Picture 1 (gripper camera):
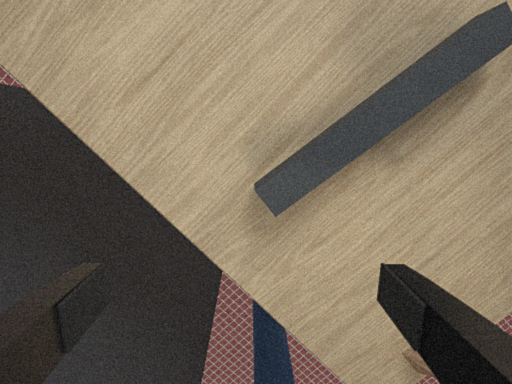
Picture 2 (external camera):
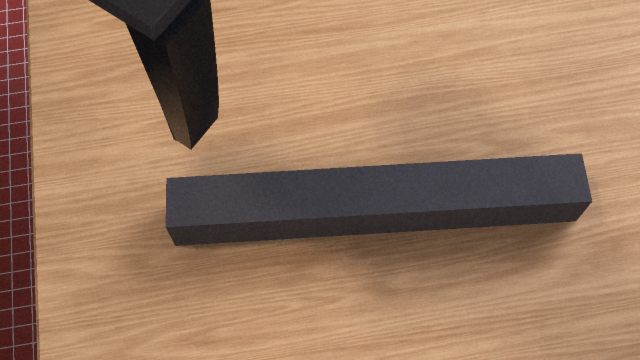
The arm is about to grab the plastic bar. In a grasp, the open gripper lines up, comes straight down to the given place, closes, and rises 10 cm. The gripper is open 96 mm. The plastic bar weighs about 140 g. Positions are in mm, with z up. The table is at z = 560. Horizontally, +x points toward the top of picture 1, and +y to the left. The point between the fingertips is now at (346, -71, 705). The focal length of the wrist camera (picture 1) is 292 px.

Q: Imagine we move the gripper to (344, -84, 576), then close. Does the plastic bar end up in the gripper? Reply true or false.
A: false

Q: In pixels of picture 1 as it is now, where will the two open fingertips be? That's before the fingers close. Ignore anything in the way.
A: (203, 200) and (324, 201)
